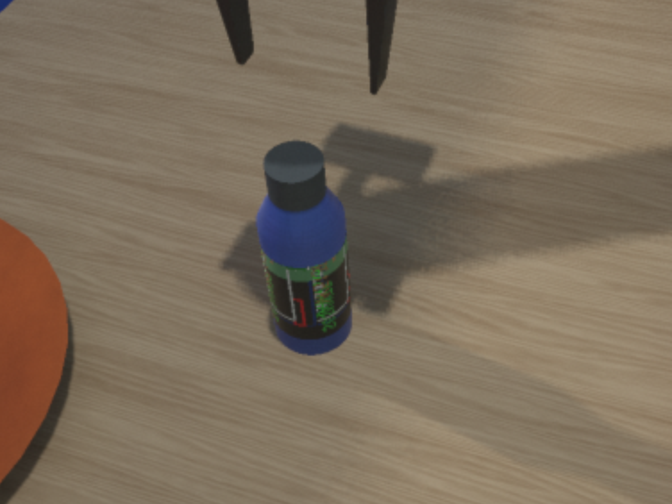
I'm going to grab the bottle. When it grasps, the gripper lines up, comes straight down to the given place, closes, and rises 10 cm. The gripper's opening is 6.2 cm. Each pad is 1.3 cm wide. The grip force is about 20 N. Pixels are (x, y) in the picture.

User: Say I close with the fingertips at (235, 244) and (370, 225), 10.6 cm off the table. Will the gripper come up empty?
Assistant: Yes.
